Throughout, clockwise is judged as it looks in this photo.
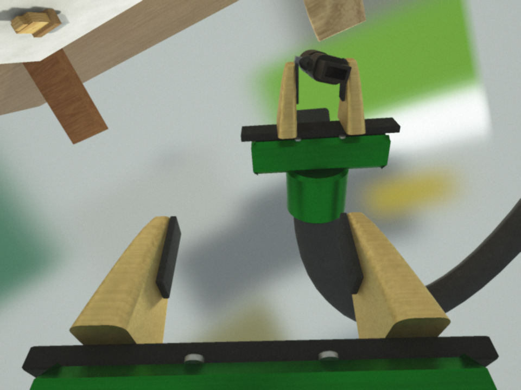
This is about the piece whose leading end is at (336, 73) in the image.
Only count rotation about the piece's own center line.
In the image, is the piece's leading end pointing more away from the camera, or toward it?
toward

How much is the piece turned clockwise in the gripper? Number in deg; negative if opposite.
15
